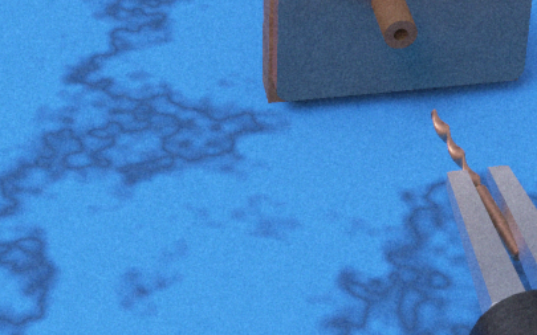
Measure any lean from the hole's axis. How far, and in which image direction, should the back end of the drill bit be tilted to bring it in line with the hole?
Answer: 7° to the left
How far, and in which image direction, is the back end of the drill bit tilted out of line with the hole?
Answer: 7° to the right
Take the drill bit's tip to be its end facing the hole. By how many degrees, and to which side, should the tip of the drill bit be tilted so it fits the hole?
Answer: 7° to the right
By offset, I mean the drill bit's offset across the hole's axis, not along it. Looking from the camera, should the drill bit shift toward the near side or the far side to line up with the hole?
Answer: Far side
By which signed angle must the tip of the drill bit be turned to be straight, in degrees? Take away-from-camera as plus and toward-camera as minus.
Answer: +8°
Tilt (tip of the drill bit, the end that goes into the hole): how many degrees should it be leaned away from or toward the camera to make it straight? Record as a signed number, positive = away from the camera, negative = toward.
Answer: 8°
